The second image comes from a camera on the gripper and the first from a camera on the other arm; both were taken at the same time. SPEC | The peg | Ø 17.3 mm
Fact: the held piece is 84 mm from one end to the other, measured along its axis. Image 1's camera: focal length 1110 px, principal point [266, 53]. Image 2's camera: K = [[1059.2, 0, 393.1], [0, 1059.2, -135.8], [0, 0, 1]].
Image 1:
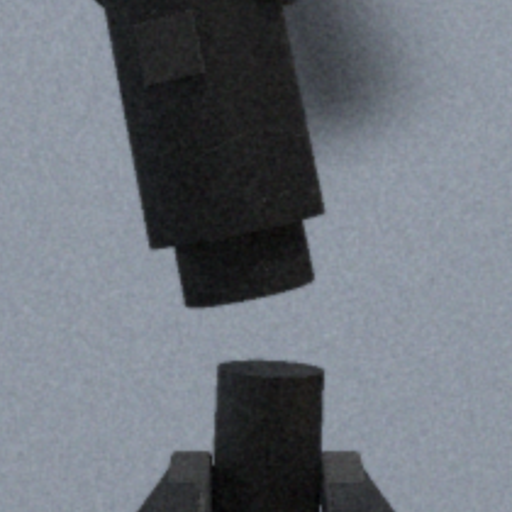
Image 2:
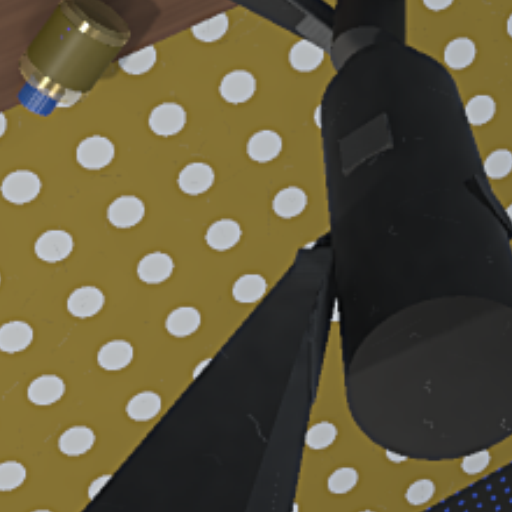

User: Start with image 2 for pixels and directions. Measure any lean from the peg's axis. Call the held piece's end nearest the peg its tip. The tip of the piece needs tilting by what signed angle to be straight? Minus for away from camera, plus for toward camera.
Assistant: +12°

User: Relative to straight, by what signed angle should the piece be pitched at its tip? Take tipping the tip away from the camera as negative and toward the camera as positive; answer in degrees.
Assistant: +12°

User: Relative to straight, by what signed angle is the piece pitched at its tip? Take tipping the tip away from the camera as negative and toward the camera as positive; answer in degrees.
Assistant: -12°

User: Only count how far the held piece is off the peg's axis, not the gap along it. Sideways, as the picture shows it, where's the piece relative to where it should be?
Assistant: Too far right

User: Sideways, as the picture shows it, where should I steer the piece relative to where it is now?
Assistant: Further left

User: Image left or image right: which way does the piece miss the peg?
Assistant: Image right

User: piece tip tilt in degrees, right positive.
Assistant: -7

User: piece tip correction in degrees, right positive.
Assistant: 7

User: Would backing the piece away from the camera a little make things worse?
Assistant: No
